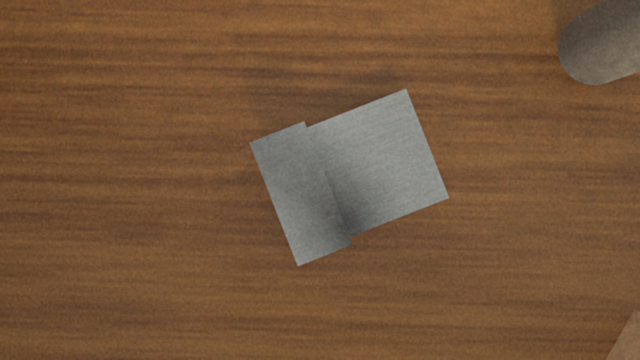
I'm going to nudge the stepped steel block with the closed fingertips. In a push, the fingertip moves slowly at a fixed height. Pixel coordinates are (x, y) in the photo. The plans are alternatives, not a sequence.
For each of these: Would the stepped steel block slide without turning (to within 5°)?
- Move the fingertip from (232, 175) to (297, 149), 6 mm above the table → No.
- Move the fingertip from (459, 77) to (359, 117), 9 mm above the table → No.
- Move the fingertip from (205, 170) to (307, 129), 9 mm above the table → No.
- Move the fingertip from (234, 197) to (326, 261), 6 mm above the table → No.
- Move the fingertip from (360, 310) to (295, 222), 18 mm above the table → No.
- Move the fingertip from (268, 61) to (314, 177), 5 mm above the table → No.
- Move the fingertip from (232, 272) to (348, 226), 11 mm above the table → No.
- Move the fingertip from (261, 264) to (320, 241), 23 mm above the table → No.
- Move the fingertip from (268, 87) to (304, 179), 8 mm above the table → No.
